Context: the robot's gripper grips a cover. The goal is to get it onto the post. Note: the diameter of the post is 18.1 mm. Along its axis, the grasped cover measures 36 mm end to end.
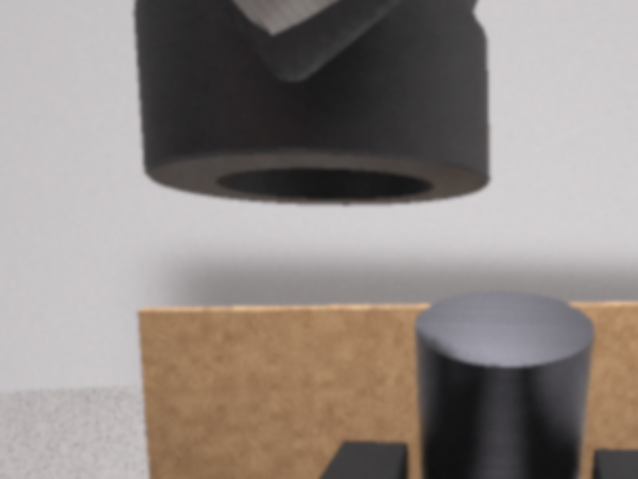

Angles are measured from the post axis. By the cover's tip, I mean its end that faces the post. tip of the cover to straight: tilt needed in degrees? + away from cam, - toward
+20°
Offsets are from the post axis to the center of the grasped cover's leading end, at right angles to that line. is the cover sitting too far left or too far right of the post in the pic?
too far left
